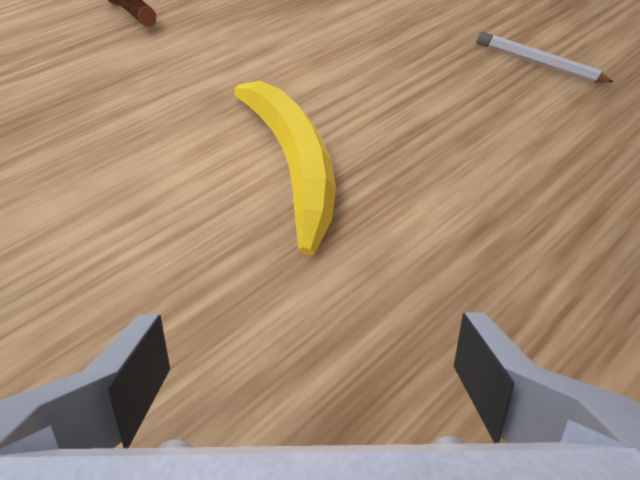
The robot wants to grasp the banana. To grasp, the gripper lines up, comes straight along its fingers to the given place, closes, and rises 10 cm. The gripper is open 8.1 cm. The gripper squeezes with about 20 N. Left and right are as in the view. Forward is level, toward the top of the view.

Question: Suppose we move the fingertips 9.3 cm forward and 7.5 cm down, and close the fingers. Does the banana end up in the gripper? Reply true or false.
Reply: true
